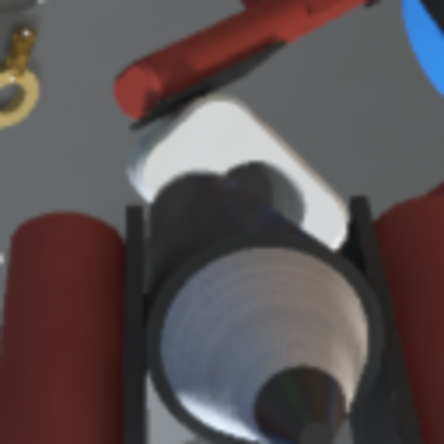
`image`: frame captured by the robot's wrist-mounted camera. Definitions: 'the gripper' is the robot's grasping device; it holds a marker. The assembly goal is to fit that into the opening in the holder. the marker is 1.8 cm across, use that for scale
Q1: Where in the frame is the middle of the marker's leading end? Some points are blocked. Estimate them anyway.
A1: (199, 217)
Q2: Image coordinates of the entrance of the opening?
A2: (256, 209)
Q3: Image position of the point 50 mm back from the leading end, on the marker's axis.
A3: (214, 247)
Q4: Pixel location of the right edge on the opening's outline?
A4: (305, 207)
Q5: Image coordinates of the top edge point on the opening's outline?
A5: (255, 160)
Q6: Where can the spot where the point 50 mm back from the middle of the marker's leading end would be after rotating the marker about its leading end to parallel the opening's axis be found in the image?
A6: (240, 246)
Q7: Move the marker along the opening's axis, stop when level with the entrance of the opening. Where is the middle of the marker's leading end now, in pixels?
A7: (189, 210)
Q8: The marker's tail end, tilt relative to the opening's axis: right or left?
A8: Left
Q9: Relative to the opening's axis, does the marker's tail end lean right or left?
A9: Left
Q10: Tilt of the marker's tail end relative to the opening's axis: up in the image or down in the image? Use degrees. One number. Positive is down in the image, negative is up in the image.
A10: 0
